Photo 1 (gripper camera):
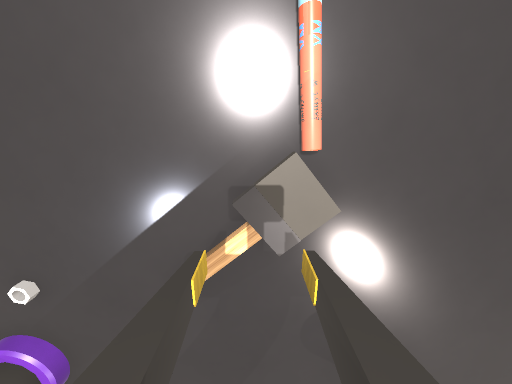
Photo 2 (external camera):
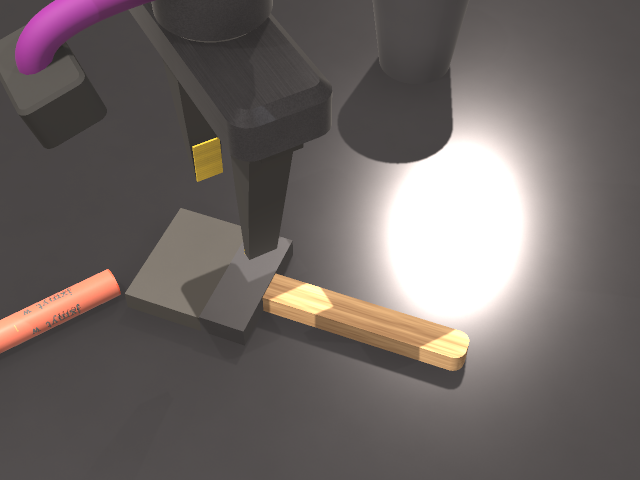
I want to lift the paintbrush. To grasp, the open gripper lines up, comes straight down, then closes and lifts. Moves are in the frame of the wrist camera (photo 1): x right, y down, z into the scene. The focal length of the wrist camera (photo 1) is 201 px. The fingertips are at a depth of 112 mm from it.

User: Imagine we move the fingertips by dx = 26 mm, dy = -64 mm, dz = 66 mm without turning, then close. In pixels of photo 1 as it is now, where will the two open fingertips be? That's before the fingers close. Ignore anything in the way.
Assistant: (254, 163) and (314, 163)

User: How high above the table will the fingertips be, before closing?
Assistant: 3 mm

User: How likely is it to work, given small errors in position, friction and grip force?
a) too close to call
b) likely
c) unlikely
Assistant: c

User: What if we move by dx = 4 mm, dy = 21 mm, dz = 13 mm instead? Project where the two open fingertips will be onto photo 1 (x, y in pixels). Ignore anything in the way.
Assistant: (218, 287) and (304, 286)

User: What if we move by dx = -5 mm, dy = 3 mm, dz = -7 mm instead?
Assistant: (192, 272) and (294, 271)
